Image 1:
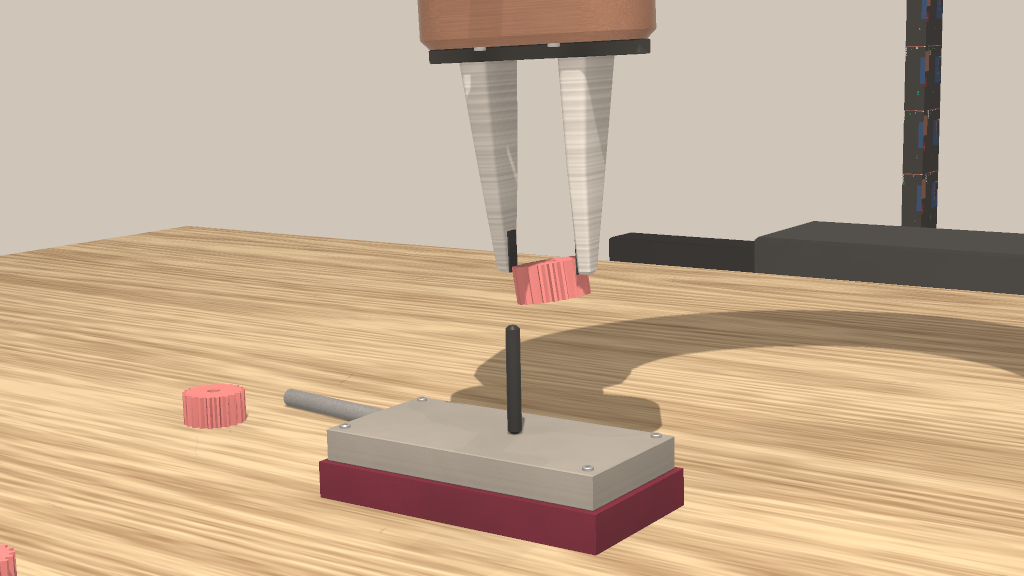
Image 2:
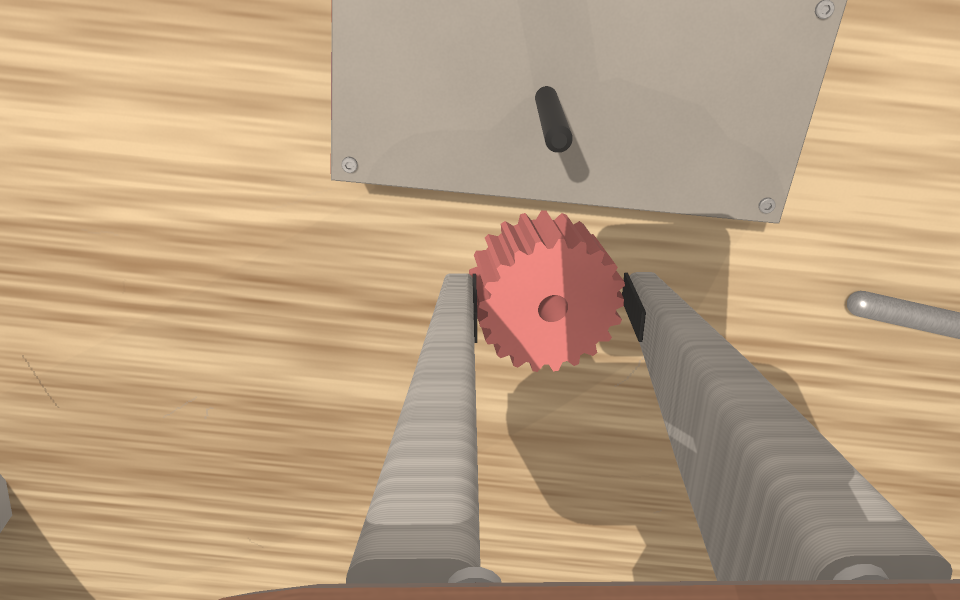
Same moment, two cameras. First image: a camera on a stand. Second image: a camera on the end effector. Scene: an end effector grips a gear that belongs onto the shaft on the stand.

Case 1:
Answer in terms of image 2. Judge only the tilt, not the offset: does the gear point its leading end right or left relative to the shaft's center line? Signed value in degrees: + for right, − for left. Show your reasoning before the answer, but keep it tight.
Leading end at (536, 275)
10 mm back along its center line: (546, 295)
If it were straight, that would be at (539, 295)
The difference has a component of 7.3 px right
At about 4.65 px/mm, that's 7.3 / 4.65 = 1.6 mm
Its back end leans asin(1.6 / 10) = 9° that way, so its leading end points left
=> -9
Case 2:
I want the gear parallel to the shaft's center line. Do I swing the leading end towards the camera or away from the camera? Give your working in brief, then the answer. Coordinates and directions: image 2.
If it were straight, the gear would be seen about 26° from end-on
It's seen about 29° from end-on
Its back end leans 29 - 26 = 3° away from the camera, so its leading end points towards the camera
=> Away
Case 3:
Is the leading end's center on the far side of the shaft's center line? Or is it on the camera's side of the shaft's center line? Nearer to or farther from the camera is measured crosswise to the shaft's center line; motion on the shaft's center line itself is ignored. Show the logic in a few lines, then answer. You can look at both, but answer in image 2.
Image 2: leading end at (536, 275), shaft at (559, 140)
Image 1: leading end at (554, 298), shaft at (512, 325)
Let g be the gap along the axis, d the offset away from image 2's camera, and s the offset to the right in image 2
s ≈ -10.4 mm
In image 2 it looks 27.2 mm out along the axis: 0.27 g + 0.96 d + 0.11 s = 27.2
In image 1 it looks 11.2 mm out along the axis: 0.98 g + 0.19 d + 0.06 s = 11.2
Solving: g = 6.7 mm, d = 27.6 mm
=> Far side
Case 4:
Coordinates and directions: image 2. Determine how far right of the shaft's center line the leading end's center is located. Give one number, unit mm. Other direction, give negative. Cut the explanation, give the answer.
-10.4
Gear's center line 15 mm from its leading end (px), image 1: (548, 263)
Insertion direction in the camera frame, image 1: [0.02, 0.98, 0.17]
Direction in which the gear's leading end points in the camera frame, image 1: [0.16, 0.98, 0.08]
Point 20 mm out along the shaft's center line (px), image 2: (567, 168)
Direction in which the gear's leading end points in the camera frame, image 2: [-0.13, -0.46, 0.88]
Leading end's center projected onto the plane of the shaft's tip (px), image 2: (535, 263)
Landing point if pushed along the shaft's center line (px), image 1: (554, 313)
